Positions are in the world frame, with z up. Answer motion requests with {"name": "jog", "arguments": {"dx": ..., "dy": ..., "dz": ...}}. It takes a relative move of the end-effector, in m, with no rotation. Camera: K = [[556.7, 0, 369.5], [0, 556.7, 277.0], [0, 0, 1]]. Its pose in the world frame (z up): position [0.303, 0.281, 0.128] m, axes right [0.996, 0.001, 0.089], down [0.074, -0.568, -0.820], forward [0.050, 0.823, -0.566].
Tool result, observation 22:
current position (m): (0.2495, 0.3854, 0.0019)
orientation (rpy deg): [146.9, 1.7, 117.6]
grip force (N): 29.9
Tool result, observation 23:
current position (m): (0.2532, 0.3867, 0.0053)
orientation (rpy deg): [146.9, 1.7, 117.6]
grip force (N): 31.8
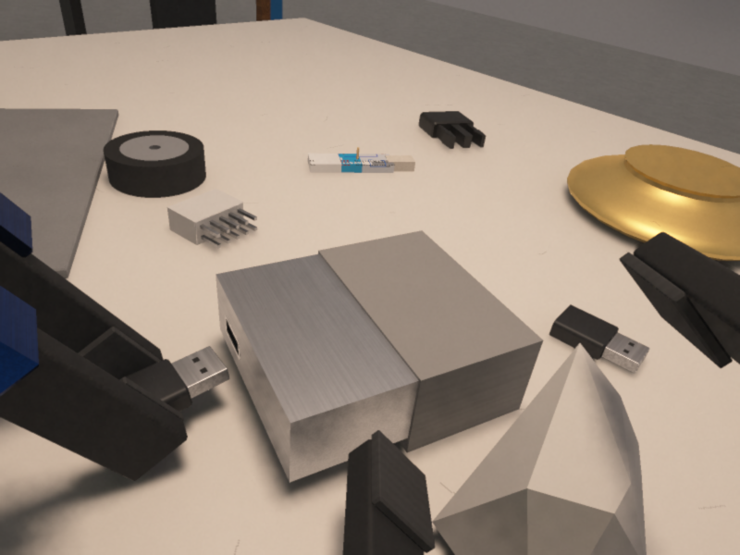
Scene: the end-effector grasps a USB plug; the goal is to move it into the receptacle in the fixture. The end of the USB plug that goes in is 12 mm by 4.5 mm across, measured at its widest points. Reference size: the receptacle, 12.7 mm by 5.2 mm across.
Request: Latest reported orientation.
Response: [146.9, 1.7, 117.6]
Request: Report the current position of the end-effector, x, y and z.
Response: (0.2532, 0.3867, 0.0053)
